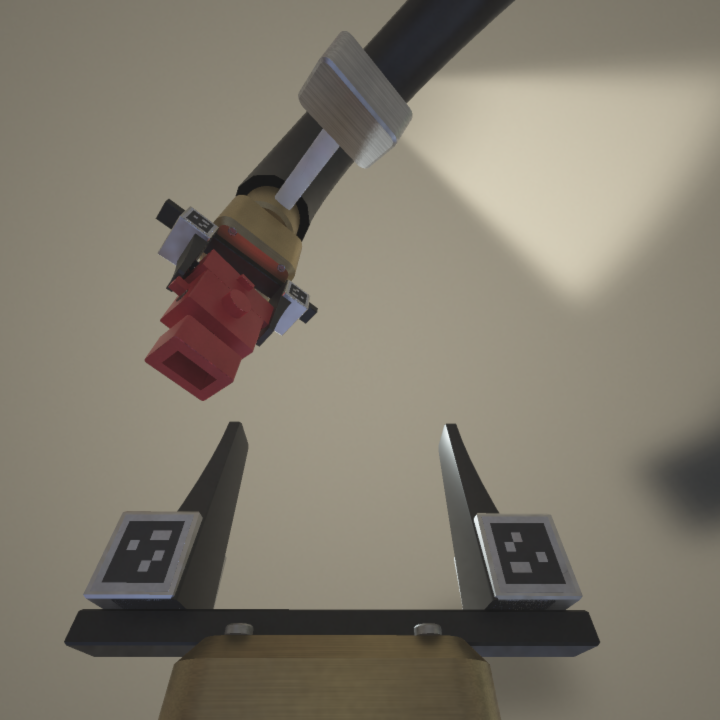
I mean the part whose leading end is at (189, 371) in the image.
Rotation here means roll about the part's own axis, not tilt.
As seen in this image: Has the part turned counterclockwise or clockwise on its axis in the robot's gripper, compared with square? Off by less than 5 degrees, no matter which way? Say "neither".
Clockwise
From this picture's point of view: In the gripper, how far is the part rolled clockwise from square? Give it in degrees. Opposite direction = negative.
11
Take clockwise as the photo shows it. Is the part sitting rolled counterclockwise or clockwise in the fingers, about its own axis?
Clockwise
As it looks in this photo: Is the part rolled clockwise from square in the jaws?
Yes
